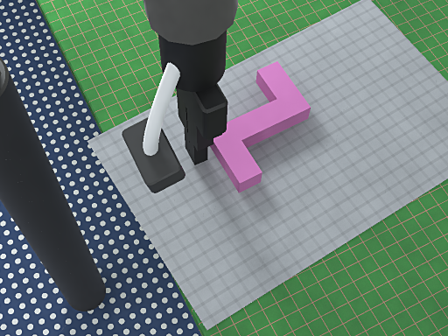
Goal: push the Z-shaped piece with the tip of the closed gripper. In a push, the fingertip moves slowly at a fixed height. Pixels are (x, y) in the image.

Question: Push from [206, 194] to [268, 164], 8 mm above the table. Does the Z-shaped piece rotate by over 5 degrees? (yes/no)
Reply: yes
